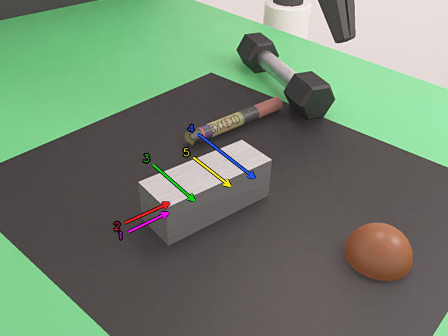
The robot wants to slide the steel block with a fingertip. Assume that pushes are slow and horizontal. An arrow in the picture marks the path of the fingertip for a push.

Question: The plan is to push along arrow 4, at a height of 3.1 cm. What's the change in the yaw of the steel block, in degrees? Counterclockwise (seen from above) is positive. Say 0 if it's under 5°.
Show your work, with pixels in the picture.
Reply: The push goes from (198, 134) to (254, 177).
In the picture, it goes mostly right.
The center of mass is at (207, 189). Projected to the push's height, it's at (207, 180).
The push's line passes above the center of mass.
Pushing right, above the center of mass, turns it clockwise.
Answer: -39
